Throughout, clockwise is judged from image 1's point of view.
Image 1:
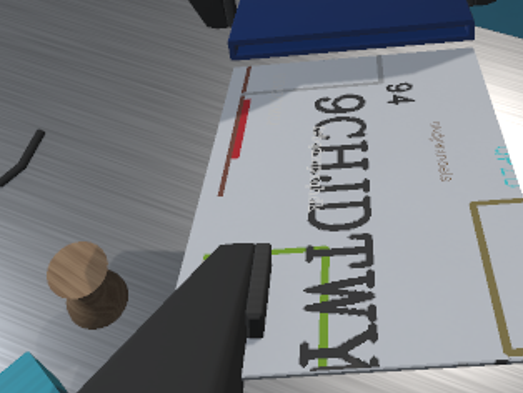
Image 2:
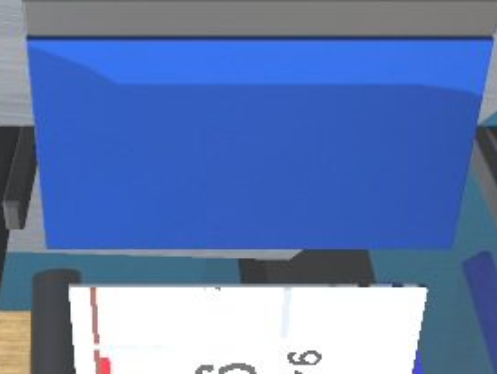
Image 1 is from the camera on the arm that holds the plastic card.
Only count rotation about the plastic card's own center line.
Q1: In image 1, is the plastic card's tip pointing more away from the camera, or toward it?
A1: Away
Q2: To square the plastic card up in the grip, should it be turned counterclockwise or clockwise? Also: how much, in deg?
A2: Clockwise, 6.2 deg
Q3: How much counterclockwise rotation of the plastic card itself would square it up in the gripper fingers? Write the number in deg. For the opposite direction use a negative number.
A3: -6.2
